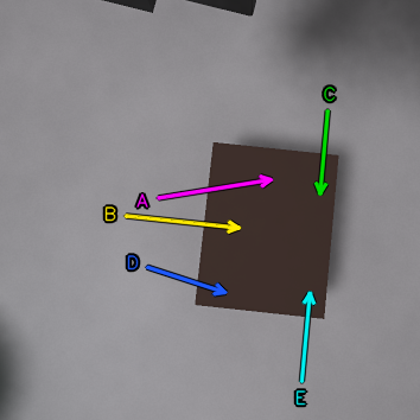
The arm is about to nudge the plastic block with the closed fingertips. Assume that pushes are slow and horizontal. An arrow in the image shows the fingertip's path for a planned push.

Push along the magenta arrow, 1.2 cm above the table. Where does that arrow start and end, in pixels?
From (158, 198) to (270, 179)

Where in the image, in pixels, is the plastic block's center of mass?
(264, 230)

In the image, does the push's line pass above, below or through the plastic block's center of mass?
Above it

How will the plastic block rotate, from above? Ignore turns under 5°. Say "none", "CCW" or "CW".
CW
